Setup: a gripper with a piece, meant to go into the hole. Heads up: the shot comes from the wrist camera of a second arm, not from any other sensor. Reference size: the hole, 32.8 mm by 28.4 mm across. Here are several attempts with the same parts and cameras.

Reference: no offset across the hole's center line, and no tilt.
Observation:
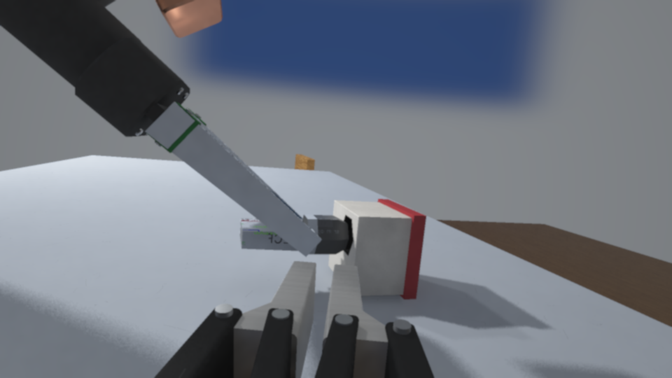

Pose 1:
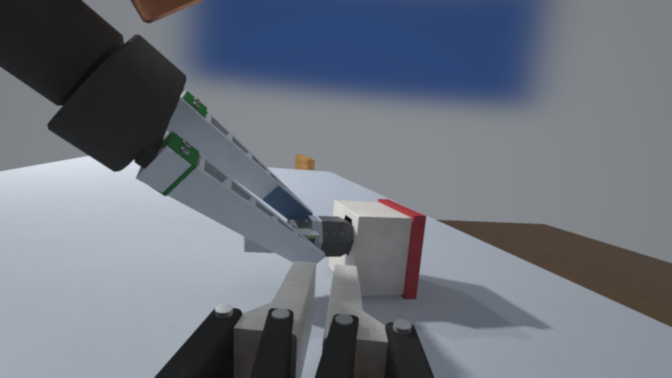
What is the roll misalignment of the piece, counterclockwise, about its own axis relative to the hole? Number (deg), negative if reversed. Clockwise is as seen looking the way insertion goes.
-2
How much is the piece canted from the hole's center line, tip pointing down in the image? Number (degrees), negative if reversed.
0
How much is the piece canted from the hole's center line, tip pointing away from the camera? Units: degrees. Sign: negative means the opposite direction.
-1
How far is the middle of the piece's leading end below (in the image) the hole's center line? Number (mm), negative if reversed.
1.1
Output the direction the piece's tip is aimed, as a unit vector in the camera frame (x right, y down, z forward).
[0.96, 0.05, 0.26]

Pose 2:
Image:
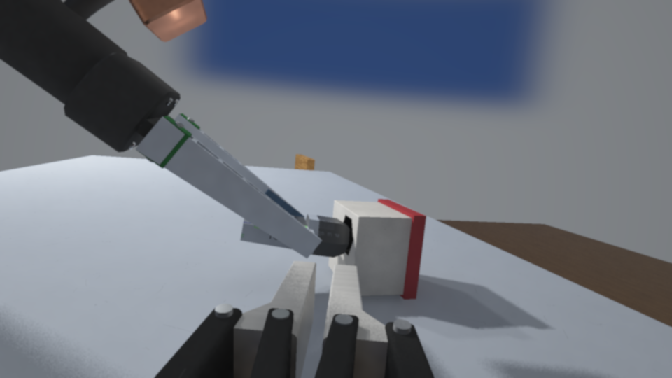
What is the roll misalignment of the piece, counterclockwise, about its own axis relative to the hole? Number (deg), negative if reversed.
-3
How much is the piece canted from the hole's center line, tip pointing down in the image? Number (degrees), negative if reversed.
7
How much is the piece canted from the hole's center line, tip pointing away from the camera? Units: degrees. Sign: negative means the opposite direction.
-3
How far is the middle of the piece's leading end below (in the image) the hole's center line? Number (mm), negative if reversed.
3.2
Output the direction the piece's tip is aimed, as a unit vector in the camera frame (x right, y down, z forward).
[0.96, 0.17, 0.22]

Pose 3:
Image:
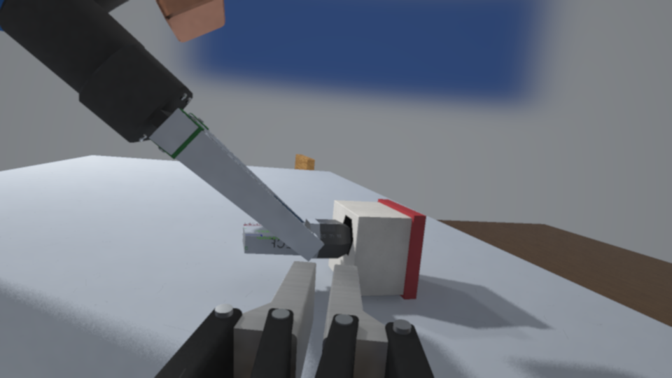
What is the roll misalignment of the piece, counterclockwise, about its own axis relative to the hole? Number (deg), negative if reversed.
0
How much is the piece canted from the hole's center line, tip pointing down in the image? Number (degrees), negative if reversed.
0
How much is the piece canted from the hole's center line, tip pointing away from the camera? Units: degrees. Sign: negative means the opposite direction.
0
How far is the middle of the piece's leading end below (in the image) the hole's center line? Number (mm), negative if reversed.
3.1
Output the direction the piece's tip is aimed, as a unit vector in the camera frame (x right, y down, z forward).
[0.96, 0.05, 0.28]

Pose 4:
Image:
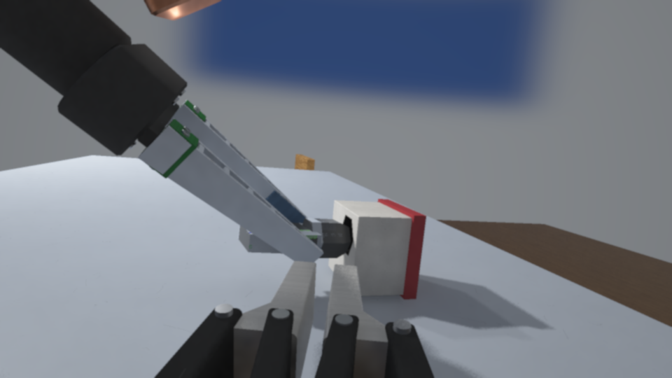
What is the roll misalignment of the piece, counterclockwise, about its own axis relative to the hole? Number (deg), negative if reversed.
2
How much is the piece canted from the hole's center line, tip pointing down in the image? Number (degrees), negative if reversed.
0
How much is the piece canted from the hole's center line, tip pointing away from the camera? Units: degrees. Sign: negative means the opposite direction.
9
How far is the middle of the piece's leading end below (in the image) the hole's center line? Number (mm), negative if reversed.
2.8
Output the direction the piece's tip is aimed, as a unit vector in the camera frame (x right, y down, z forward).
[0.90, 0.07, 0.42]

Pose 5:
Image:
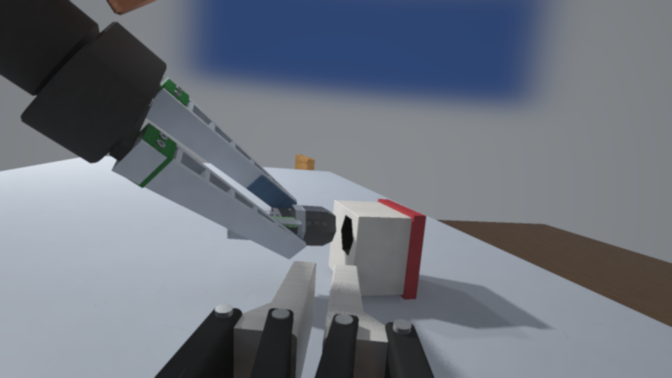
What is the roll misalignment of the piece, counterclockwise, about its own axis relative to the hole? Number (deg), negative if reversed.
-4
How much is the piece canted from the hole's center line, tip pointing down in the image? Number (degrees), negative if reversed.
1
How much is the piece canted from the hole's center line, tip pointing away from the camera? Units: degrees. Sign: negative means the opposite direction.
2
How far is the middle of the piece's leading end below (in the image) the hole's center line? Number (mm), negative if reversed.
-6.1
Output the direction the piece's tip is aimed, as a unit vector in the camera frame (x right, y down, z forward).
[0.95, 0.07, 0.31]
